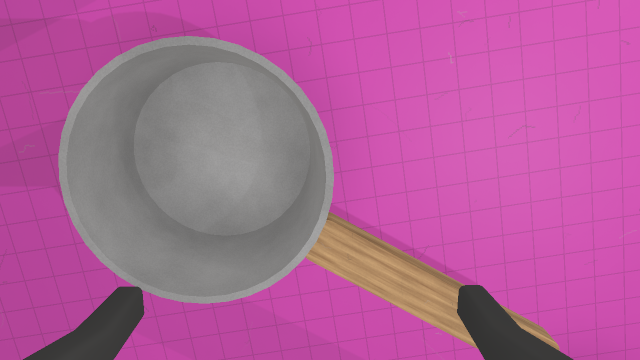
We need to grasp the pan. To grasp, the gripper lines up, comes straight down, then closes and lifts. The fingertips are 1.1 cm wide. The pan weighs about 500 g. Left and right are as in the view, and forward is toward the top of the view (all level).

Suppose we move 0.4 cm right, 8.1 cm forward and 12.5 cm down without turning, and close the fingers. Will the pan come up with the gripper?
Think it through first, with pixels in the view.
Open fingertips: (219, 40) and (406, 40)
Their height above the table: 2.0 cm
Way in: a finger hits the pan at (198, 45).
Answer: No.

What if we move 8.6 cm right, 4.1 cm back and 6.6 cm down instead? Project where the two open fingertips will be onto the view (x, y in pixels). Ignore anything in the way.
(391, 314) and (601, 313)

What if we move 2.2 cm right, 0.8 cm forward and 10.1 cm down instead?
(254, 191) and (446, 191)
